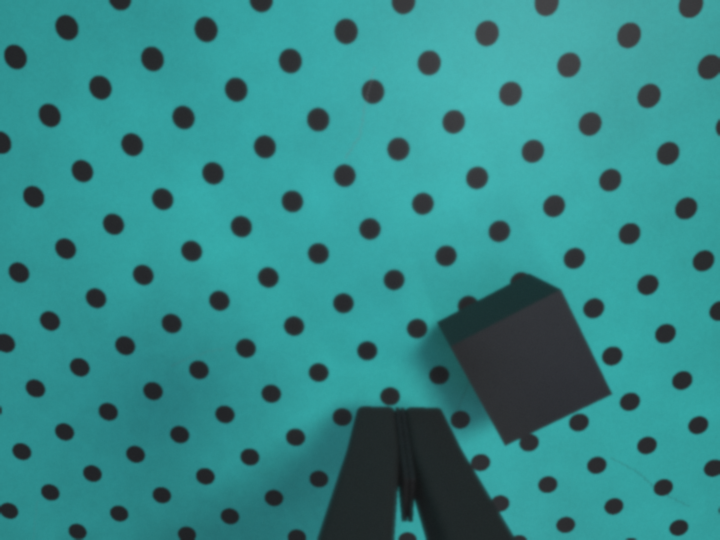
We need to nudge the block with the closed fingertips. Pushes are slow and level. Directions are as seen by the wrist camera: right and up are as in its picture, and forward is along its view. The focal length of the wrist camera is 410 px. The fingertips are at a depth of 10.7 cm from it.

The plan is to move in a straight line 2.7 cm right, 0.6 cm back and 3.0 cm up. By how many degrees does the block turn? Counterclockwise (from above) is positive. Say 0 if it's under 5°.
-46

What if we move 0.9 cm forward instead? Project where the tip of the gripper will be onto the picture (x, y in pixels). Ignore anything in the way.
[395, 412]

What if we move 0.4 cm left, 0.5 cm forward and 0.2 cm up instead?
[383, 411]
